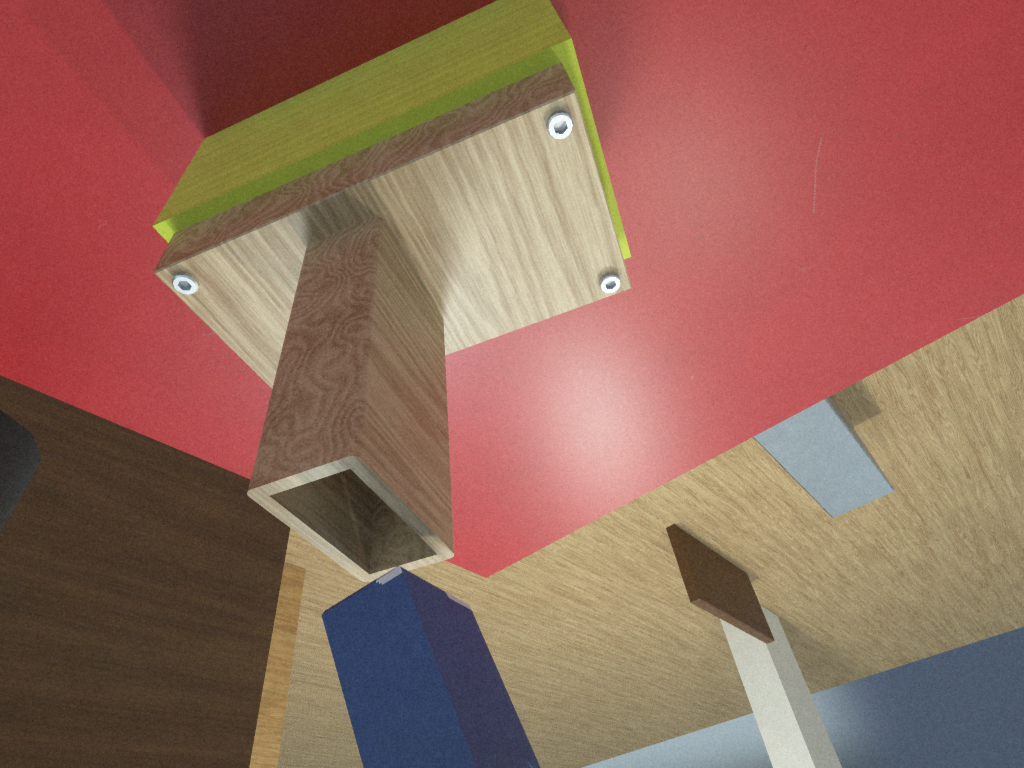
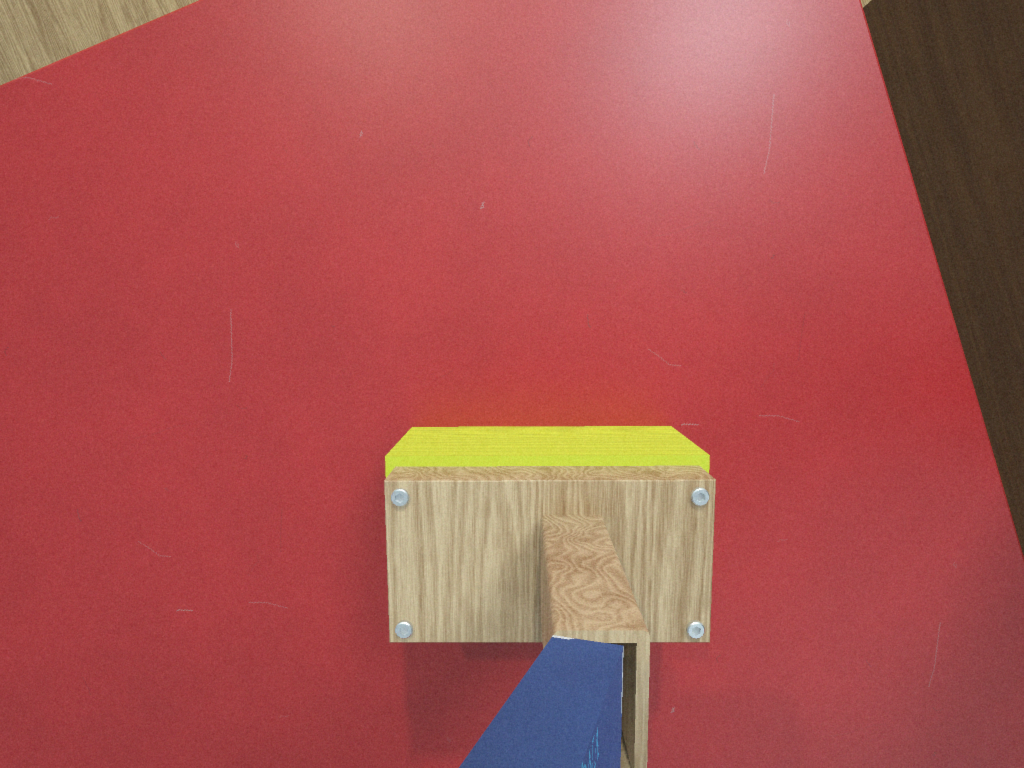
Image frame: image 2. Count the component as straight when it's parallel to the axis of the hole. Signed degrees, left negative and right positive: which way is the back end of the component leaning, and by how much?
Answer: -14°
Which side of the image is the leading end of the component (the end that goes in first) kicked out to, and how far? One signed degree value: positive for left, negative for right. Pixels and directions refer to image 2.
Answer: -14°
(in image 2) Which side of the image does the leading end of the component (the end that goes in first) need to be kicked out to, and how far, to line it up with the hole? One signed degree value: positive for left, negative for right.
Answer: 14°
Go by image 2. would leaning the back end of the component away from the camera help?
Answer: yes
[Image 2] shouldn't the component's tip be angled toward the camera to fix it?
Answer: yes
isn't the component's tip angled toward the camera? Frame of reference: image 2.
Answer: no
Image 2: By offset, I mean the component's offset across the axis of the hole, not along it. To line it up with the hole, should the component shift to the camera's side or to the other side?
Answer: the other side
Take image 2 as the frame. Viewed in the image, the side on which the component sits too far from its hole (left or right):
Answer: Left
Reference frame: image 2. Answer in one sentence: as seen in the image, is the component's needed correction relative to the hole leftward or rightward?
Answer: Its needed correction is rightward.
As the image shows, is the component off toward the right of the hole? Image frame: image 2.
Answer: No
